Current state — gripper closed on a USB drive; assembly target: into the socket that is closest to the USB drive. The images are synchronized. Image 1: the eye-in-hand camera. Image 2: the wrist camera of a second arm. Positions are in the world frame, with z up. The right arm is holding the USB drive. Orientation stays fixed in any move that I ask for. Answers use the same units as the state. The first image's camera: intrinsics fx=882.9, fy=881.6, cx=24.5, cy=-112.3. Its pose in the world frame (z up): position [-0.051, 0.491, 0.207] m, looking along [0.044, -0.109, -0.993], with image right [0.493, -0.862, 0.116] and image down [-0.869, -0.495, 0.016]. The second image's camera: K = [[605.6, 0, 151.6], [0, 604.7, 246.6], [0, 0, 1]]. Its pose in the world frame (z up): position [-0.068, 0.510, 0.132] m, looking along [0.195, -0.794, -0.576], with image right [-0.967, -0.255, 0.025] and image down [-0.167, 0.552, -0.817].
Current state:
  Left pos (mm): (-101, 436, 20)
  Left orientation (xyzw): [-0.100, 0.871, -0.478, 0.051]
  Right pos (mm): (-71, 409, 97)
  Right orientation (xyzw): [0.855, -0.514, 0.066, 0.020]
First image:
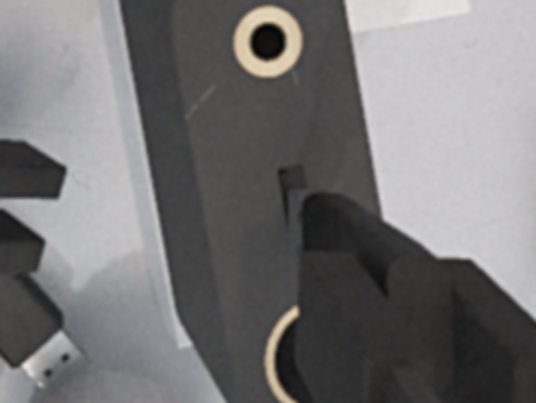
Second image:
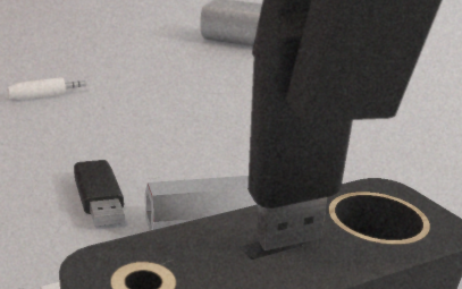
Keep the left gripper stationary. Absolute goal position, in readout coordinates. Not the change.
(-101, 436, 20)

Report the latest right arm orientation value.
[0.855, -0.514, 0.066, 0.020]

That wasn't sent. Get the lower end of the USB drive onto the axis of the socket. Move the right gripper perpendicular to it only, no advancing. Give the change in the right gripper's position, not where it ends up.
(3, 2, 0)
